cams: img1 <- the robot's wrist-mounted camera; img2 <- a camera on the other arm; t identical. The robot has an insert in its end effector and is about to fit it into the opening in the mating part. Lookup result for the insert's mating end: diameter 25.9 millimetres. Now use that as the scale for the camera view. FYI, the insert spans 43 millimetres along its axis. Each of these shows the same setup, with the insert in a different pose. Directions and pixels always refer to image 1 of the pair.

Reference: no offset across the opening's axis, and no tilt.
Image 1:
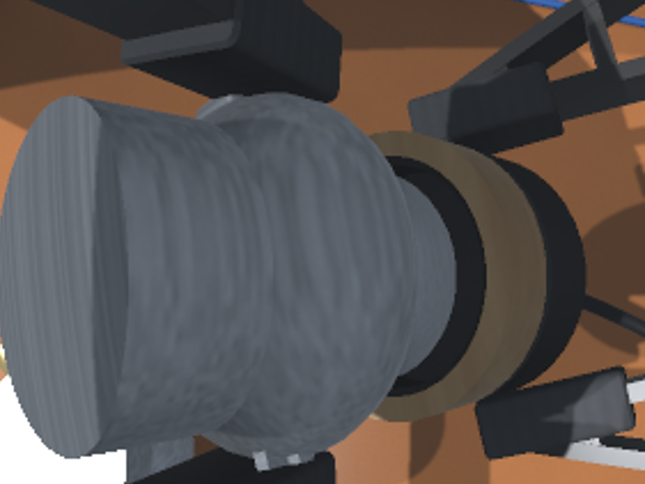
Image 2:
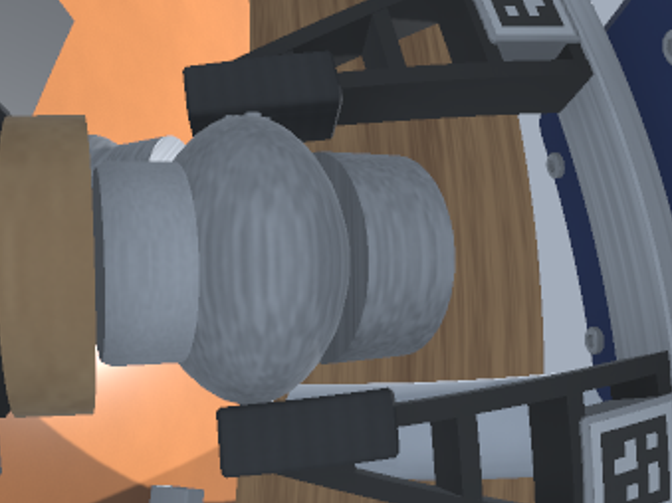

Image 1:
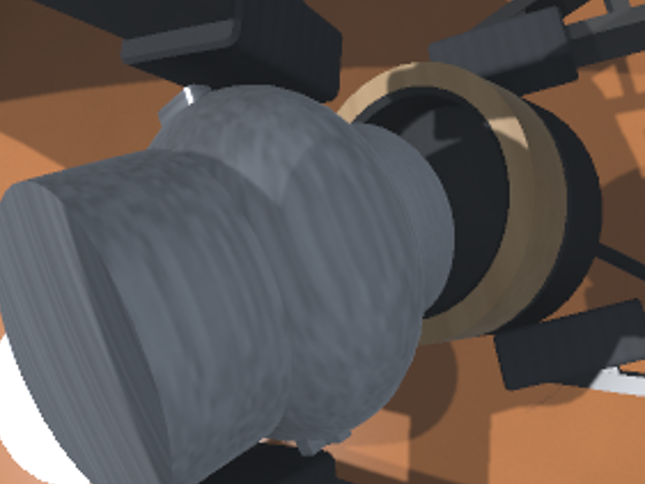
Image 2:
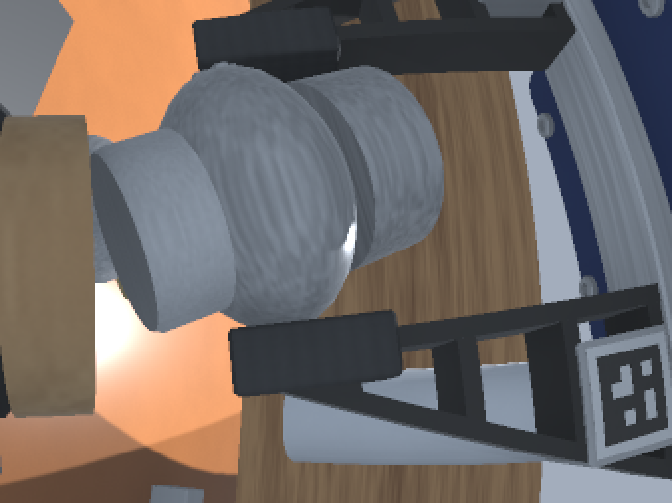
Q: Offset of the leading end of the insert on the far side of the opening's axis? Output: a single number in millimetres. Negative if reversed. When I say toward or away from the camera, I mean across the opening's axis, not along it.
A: 1.2

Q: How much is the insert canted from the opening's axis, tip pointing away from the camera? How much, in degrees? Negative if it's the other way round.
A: 3

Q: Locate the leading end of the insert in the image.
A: (370, 224)

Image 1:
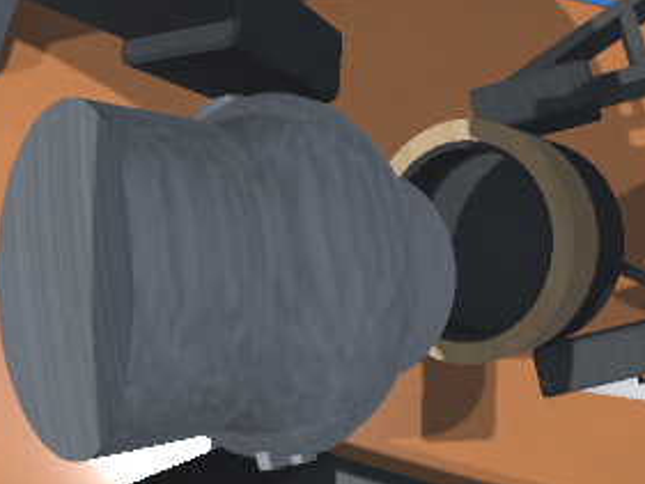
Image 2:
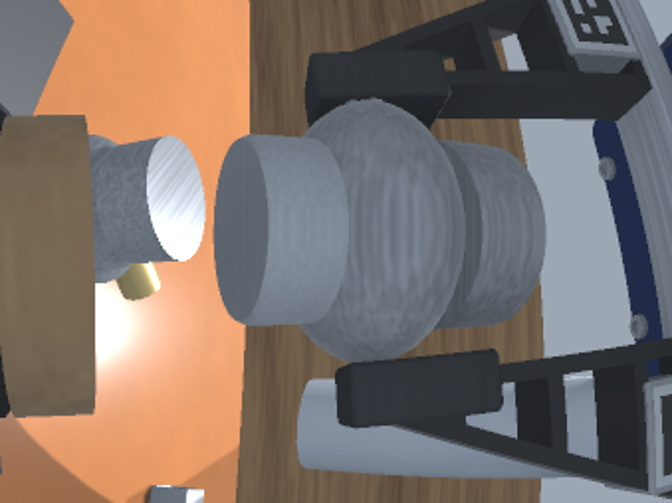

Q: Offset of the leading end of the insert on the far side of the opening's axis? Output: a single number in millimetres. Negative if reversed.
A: 0.1

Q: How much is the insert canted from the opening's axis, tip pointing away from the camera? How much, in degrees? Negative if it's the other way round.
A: 0

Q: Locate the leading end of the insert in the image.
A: (373, 275)

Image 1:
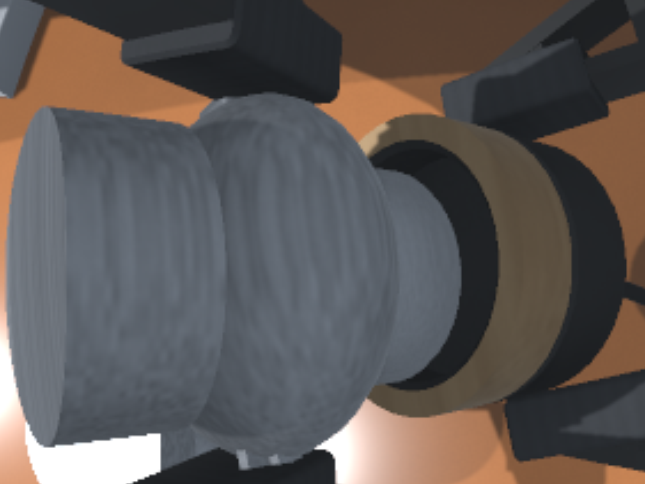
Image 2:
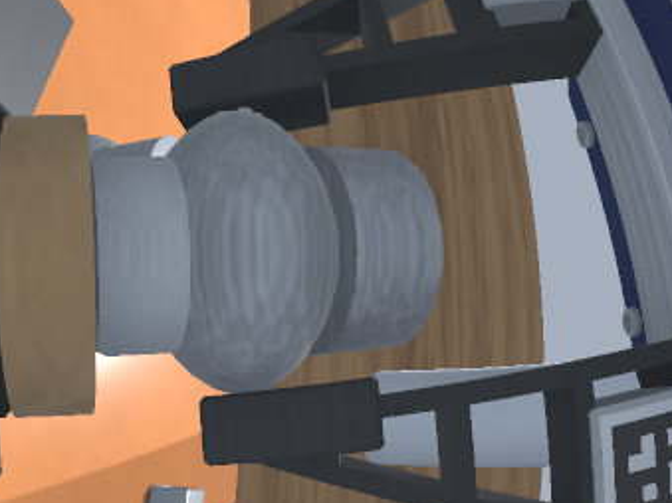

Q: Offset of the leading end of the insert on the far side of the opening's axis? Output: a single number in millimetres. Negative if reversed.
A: 1.5

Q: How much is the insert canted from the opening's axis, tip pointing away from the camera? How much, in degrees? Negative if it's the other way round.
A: 0

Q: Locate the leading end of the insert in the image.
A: (387, 276)

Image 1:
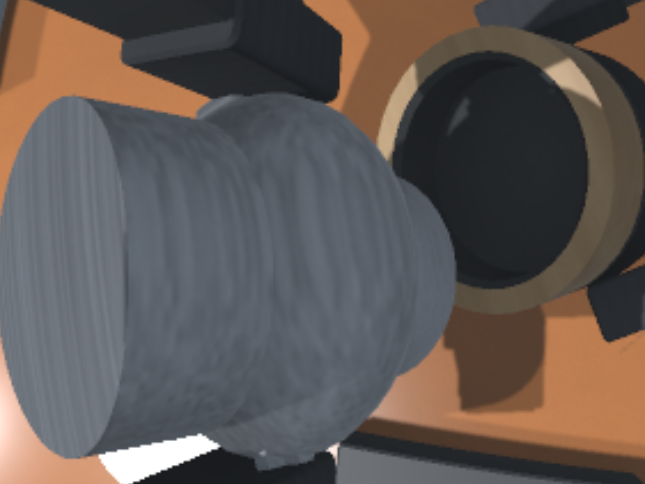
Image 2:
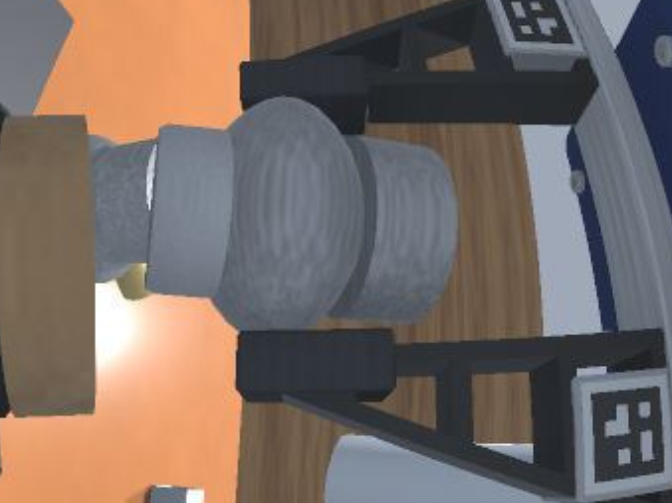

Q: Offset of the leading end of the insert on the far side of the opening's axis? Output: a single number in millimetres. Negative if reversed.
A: 10.6

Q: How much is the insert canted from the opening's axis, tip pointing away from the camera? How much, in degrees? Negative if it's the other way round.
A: 6

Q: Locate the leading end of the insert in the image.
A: (374, 276)

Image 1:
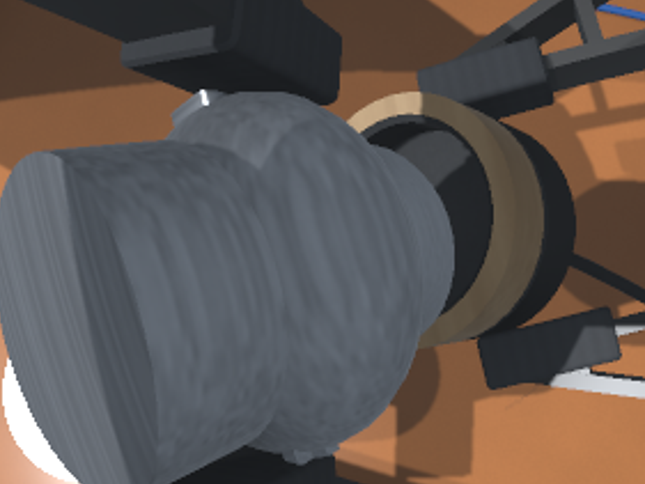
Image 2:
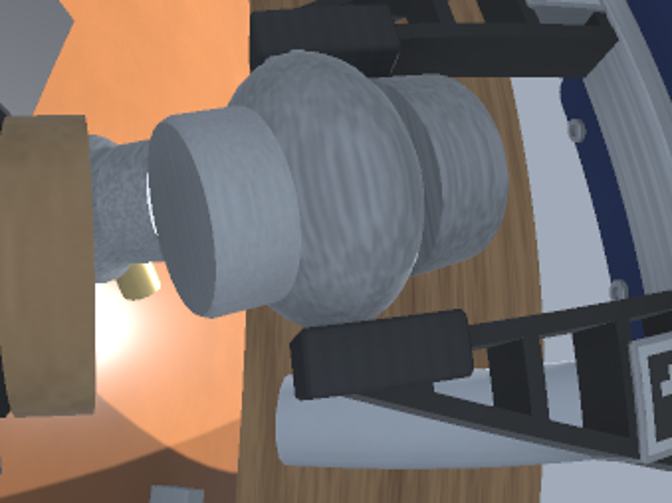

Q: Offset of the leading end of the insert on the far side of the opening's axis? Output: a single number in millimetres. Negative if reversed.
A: -4.5

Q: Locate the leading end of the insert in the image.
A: (371, 246)
